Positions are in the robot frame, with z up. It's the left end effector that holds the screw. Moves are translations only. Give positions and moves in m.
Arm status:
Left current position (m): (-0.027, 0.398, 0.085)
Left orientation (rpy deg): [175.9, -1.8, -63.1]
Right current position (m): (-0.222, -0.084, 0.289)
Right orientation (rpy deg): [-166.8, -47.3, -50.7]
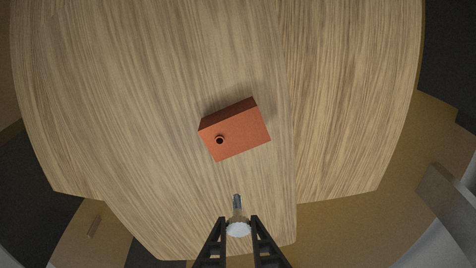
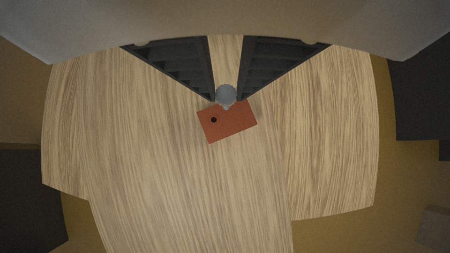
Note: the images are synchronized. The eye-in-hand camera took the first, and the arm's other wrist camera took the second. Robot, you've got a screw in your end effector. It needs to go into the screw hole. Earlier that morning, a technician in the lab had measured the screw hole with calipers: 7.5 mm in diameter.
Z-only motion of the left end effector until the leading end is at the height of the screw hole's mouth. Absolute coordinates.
(-0.027, 0.398, 0.005)
